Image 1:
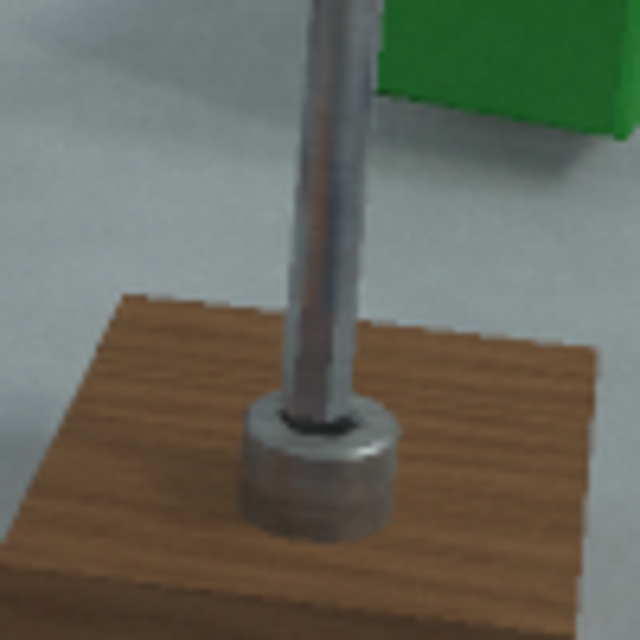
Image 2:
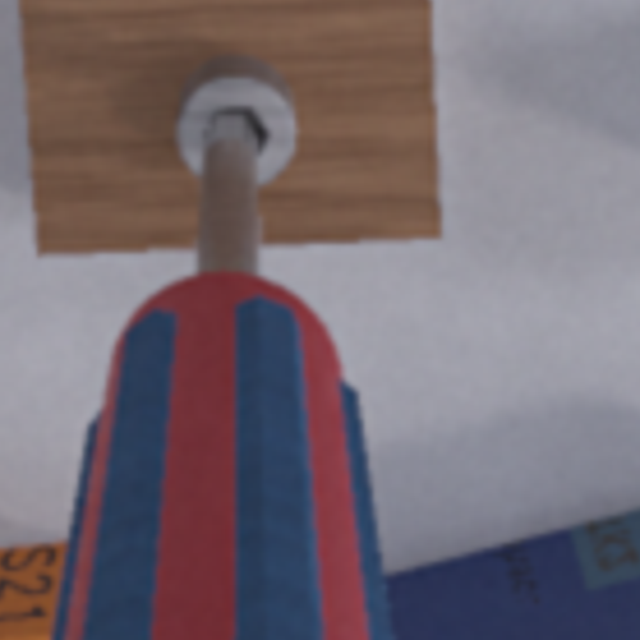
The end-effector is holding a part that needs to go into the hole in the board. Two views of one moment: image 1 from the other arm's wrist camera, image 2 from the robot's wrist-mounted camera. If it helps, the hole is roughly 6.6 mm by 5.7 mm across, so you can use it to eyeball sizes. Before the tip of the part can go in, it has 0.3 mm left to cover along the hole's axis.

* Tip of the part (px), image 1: [313, 414]
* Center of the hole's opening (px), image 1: [321, 418]
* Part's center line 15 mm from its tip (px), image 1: [327, 239]
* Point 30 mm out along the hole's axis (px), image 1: [348, 74]
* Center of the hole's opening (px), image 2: [236, 135]
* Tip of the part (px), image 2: [229, 137]
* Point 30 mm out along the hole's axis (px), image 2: [239, 252]
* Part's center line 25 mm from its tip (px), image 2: [228, 210]
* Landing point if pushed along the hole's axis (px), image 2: [229, 135]
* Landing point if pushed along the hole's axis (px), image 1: [313, 417]

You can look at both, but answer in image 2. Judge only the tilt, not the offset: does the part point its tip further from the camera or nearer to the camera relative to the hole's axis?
Further

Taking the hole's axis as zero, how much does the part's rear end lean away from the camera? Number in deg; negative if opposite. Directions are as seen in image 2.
-5

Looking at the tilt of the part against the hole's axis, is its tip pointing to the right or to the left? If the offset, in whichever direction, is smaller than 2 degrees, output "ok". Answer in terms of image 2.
ok

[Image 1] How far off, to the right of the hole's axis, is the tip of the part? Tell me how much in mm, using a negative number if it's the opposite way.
-0.7

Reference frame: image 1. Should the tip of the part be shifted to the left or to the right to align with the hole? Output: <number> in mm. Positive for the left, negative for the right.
-0.7
